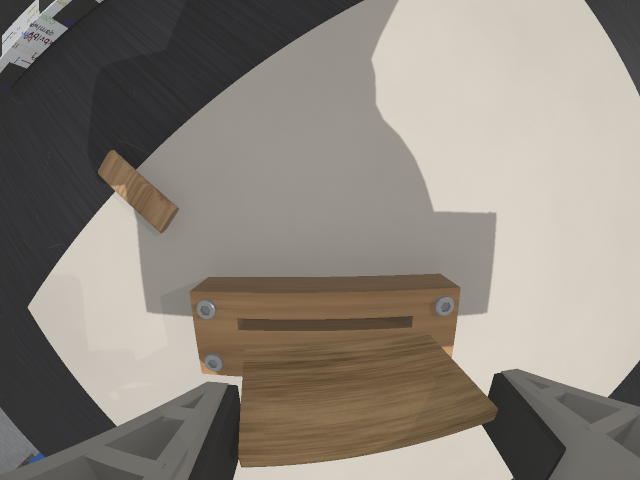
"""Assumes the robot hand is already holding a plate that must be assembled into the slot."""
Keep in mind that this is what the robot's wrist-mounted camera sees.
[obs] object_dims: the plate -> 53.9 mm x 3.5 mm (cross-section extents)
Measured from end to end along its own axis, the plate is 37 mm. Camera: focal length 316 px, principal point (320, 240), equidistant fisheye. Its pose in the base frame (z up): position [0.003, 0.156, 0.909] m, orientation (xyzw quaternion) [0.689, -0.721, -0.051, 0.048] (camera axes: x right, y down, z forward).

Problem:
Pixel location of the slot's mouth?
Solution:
(325, 325)
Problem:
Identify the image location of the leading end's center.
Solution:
(341, 347)
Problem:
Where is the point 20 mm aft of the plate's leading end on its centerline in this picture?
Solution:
(360, 392)
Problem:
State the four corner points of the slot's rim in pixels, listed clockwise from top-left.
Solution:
(237, 318), (412, 315), (412, 327), (238, 329)
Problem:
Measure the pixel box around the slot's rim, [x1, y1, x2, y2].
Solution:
[237, 315, 412, 329]
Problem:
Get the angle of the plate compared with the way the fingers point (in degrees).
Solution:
10
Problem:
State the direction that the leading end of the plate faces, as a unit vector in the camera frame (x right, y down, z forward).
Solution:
[-0.16, -0.23, 0.96]
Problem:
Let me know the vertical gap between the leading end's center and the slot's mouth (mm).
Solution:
8.1
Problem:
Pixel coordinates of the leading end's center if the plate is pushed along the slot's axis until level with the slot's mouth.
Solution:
(339, 335)
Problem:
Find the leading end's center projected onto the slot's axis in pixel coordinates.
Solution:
(325, 336)
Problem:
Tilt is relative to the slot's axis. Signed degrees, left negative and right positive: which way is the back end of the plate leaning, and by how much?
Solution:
+9°
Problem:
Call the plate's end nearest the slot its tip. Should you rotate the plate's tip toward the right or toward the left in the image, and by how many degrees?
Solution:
Toward the right, 9°
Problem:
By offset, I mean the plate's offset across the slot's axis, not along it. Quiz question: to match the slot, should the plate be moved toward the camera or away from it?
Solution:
Toward it
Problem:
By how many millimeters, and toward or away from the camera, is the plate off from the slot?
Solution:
4.0 mm away from the camera.
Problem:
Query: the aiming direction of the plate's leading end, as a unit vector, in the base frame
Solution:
[0.10, 0.16, -0.98]
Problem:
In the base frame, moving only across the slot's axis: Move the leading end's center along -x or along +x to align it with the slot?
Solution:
+x
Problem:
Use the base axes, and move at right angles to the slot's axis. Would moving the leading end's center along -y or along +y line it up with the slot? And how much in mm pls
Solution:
4.2 mm +y
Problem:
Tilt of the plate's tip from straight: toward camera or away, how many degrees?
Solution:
Toward, 7°
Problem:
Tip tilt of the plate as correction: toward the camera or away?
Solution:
As correction, the tip should be tilted 7° away from the camera.
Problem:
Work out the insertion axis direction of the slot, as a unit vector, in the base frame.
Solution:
[0.00, 0.00, -1.00]
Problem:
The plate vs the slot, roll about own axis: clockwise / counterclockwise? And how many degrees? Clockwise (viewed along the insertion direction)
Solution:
1° clockwise
